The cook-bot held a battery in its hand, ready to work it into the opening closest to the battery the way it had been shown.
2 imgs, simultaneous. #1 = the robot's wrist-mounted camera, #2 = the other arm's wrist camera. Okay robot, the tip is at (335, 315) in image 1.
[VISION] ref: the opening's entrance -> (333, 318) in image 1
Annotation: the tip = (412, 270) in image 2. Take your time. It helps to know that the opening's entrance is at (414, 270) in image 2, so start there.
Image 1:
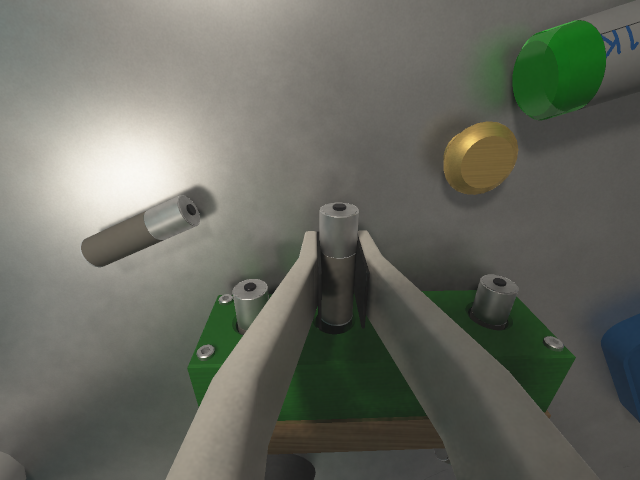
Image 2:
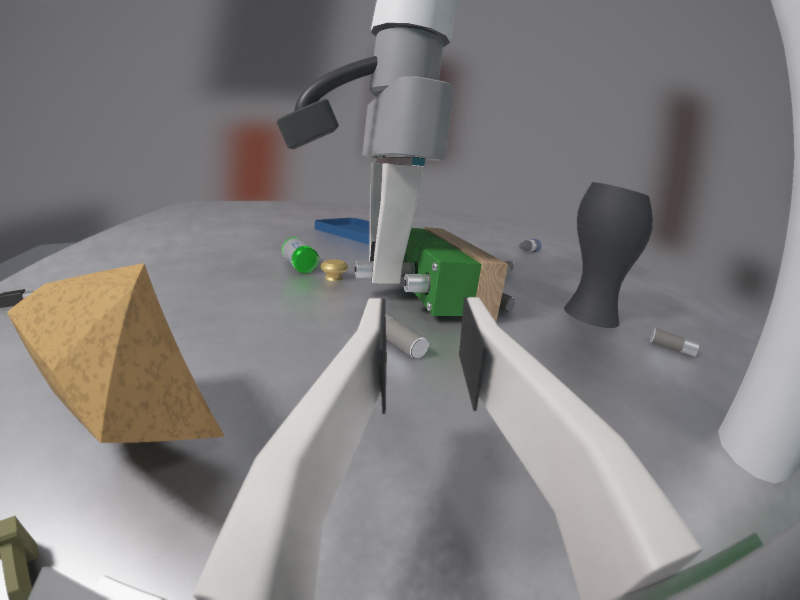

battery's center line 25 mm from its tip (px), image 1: (337, 267)
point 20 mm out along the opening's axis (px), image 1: (334, 281)
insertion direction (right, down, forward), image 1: [0.00, 0.89, 0.46]
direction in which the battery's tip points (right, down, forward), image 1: [0.00, 0.89, 0.46]
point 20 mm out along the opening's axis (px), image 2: (392, 270)
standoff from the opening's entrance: 1.5 mm
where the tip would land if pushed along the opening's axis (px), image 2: (414, 271)
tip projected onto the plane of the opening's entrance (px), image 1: (335, 317)
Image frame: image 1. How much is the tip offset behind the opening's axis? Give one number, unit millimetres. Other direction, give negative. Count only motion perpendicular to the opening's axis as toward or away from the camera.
+0.6
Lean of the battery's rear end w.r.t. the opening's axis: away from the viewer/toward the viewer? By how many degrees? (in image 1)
0 degrees
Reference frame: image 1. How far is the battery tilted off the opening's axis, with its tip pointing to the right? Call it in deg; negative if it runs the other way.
0
